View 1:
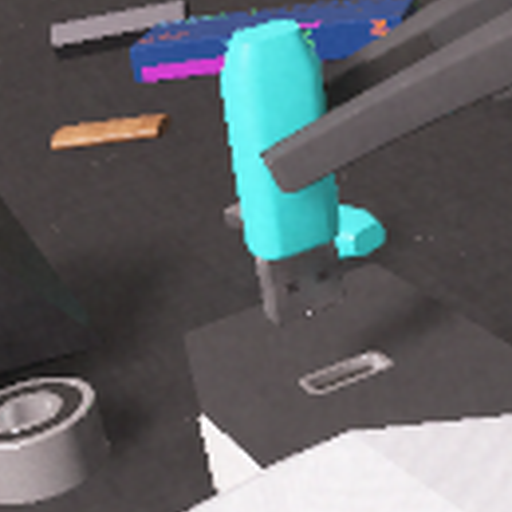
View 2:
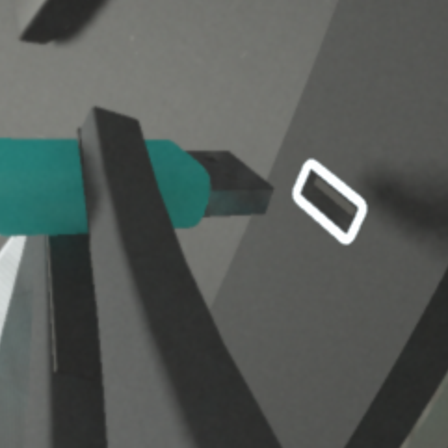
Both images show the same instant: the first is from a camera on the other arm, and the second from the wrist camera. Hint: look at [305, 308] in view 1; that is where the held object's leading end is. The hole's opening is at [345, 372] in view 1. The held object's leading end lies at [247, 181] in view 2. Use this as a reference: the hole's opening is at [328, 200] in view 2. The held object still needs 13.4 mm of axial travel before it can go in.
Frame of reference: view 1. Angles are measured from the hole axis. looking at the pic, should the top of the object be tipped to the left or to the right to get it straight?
left

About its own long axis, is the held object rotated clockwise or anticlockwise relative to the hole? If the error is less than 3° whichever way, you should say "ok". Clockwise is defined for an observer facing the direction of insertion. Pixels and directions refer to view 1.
ok

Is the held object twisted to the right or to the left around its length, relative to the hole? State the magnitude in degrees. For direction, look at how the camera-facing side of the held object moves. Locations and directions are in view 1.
Right, 1.4°

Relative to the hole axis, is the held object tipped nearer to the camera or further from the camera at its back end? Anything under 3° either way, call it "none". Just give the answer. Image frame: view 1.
Nearer

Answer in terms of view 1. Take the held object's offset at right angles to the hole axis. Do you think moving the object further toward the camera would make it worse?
Yes

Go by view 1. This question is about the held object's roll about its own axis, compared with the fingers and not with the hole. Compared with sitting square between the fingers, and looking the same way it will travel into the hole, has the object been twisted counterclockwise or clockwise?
counterclockwise

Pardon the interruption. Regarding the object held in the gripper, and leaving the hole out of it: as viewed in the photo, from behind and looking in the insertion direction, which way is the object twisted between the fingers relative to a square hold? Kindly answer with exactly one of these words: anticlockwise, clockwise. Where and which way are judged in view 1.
anticlockwise
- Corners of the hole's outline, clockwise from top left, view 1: [304, 381], [372, 354], [387, 364], [317, 391]
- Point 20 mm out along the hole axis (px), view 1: [324, 260]
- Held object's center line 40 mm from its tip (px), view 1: [270, 71]
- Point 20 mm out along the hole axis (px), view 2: [231, 194]
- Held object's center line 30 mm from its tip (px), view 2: [68, 184]
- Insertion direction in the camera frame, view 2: [0.90, 0.05, 0.43]
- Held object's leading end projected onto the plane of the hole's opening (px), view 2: [309, 186]
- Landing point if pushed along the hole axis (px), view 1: [320, 383]
